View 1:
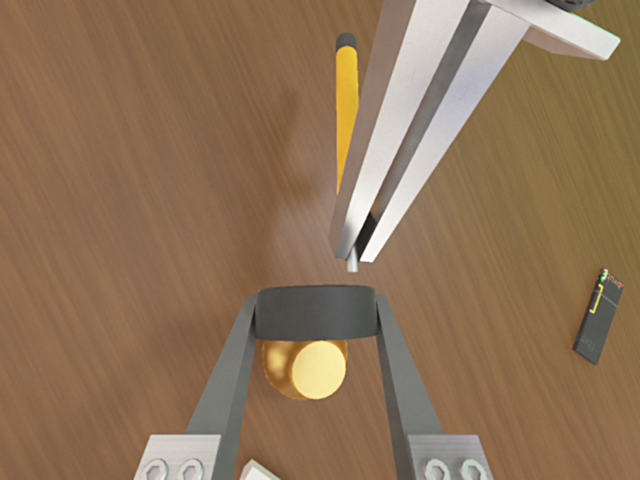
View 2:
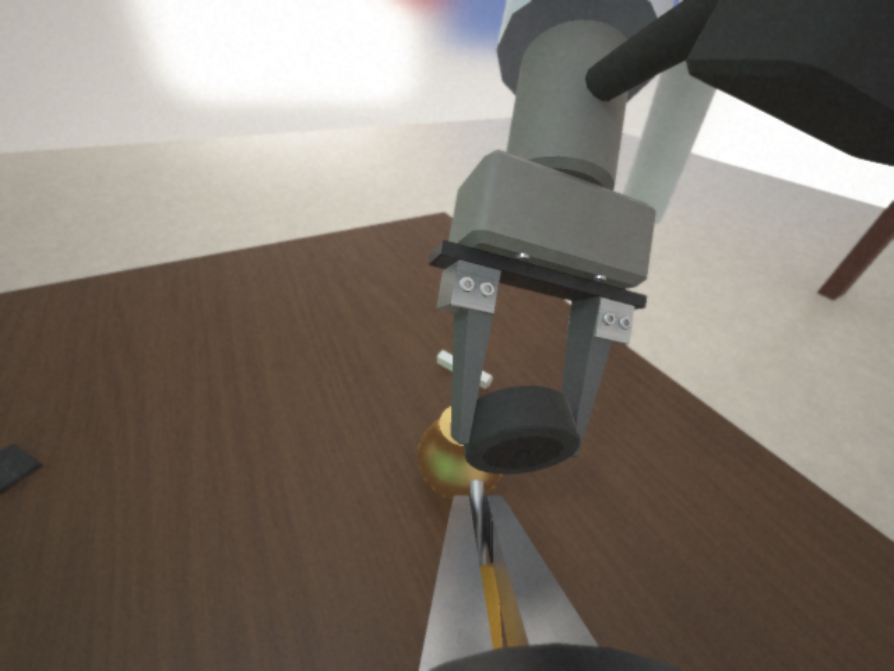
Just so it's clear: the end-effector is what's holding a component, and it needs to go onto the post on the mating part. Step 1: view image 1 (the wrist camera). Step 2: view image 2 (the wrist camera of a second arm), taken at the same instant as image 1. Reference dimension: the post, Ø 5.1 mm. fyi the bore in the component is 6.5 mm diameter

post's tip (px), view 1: [351, 272]
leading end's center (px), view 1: [315, 289]
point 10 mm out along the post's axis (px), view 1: [352, 296]
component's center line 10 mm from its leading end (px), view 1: [316, 316]
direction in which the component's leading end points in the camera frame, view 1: [-0.03, -0.97, 0.23]
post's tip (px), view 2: [476, 482]
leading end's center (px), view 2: [522, 453]
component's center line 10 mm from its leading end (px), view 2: [517, 429]
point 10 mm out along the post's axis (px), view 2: [475, 456]
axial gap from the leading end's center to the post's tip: 9 mm
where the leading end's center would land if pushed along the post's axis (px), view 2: [525, 478]
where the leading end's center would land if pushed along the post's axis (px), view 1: [316, 266]
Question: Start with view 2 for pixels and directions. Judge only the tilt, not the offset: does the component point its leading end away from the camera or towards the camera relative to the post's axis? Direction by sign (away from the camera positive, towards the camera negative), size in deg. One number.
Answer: -4
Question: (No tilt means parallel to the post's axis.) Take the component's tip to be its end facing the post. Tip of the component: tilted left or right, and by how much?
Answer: Right by 5°
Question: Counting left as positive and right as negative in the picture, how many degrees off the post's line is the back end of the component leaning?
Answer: 5°
